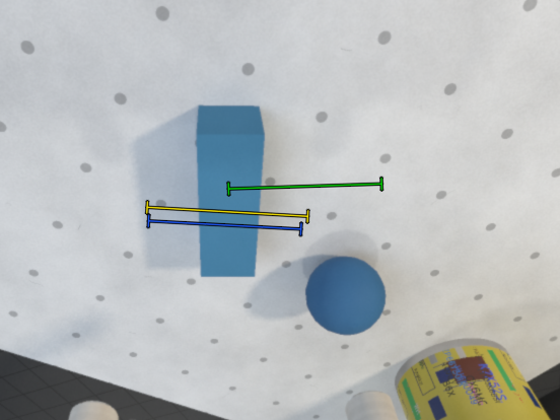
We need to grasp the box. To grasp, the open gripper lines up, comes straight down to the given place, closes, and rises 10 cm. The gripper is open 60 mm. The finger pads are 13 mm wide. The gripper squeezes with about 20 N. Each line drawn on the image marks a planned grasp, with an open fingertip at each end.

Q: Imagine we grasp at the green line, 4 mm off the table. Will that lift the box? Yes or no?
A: No
